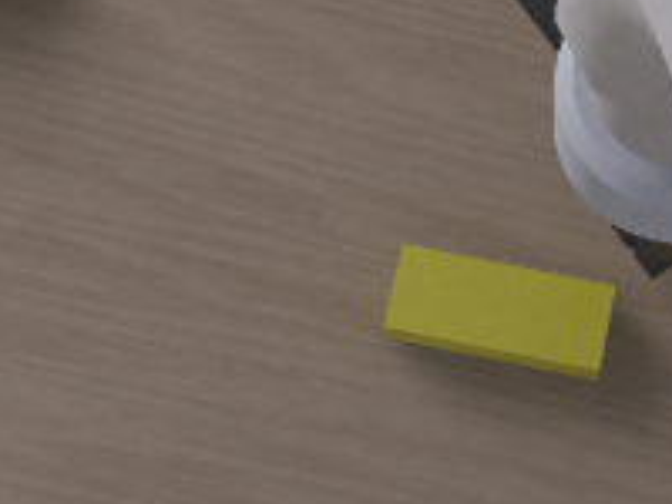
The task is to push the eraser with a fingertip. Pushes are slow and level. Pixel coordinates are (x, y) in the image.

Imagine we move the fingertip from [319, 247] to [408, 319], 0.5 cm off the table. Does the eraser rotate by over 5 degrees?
Yes.
